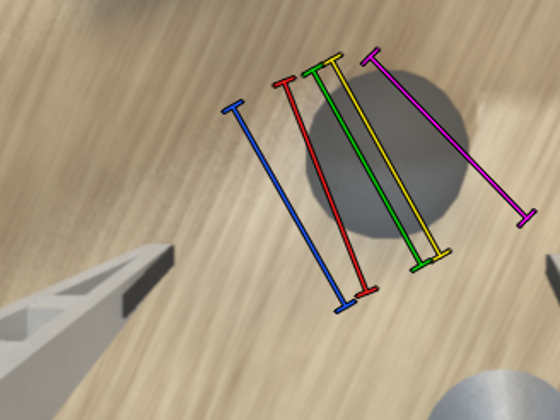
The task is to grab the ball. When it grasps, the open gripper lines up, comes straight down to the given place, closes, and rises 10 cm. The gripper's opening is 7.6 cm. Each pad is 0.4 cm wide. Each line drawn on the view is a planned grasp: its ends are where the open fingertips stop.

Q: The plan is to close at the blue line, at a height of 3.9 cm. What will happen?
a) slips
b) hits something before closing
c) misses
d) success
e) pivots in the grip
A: c
